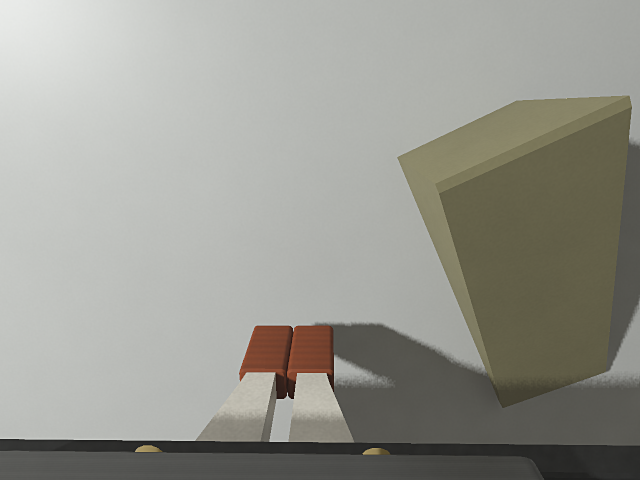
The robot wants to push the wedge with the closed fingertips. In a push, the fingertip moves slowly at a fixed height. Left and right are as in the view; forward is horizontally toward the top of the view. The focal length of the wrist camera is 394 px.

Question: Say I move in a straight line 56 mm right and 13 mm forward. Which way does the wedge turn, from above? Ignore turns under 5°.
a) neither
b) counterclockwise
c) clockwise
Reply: b

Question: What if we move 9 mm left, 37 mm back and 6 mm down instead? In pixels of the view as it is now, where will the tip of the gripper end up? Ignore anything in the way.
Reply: (269, 423)

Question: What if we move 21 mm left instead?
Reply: (220, 337)

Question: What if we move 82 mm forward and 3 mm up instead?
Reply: (284, 13)

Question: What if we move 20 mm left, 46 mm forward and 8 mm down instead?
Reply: (218, 173)
